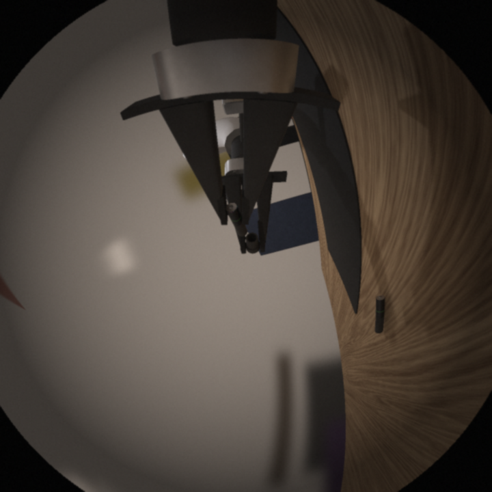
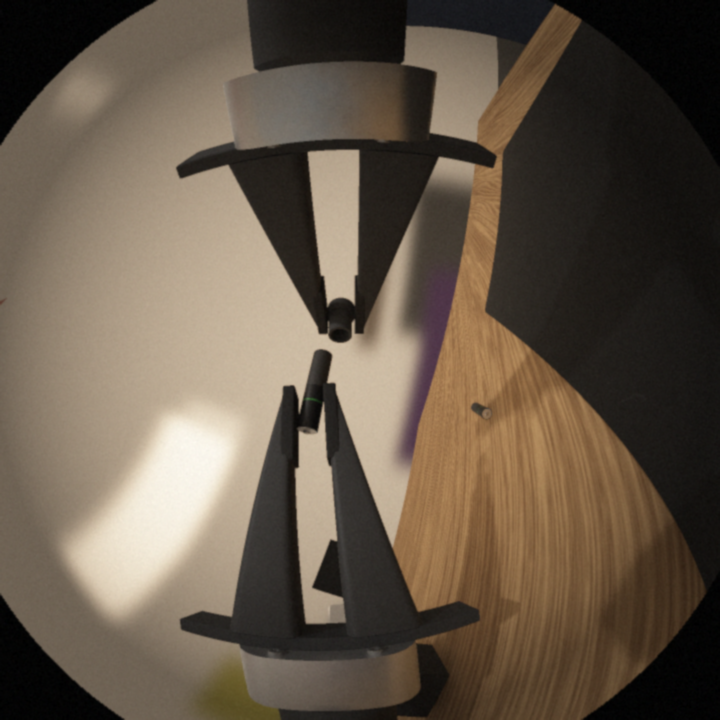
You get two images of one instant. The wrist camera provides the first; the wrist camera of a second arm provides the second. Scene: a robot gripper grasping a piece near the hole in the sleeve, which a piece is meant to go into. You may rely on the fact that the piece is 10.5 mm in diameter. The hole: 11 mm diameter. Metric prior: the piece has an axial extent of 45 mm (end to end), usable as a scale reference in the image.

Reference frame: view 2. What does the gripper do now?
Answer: Tilt the piece's tail end 7° to the right and 3° nearer to the camera, pivoting on its leading end. Move the piece 8.8 mm to the right and 1.3 mm nearer to the camera. Then push it straight in.
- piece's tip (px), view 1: [242, 232]
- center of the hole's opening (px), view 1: [251, 237]
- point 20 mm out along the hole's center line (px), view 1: [250, 227]
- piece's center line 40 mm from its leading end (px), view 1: [232, 209]
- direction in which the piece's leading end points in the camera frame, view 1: [0.23, 0.38, 0.90]
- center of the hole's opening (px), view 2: [340, 335]
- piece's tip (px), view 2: [323, 354]
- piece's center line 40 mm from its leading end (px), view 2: [308, 423]
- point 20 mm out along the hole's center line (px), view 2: [339, 363]
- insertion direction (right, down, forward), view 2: [0.00, -0.82, 0.57]
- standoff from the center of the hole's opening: 13.5 mm
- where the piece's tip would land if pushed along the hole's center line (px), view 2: [324, 335]
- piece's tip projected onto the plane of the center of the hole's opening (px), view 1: [243, 238]

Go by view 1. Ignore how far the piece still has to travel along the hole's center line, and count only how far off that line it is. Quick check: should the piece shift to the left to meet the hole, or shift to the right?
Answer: It should shift to the right.

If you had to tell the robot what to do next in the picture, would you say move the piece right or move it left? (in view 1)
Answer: I'd say move it right.
